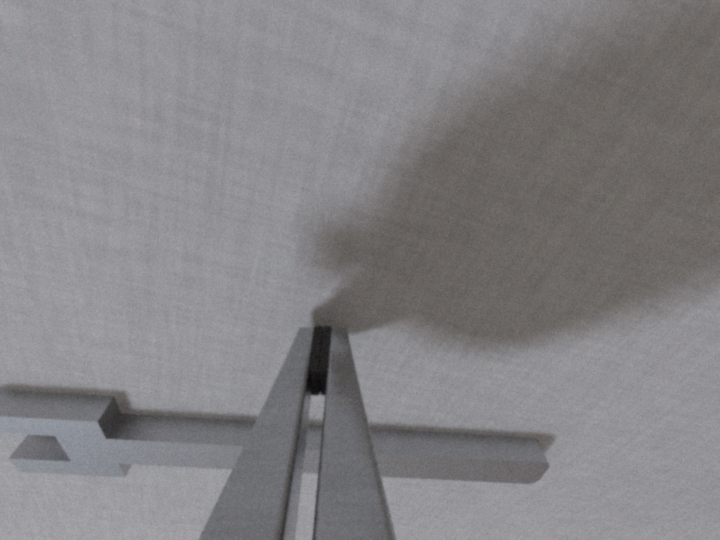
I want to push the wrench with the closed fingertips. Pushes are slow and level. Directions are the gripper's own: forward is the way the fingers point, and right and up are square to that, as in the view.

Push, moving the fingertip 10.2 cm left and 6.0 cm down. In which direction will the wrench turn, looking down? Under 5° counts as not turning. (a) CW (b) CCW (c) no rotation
b

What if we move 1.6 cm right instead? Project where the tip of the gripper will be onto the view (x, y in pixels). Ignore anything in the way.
(374, 336)

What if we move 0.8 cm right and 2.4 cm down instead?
(350, 385)

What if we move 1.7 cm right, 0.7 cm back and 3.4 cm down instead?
(375, 419)

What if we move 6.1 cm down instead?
(330, 442)
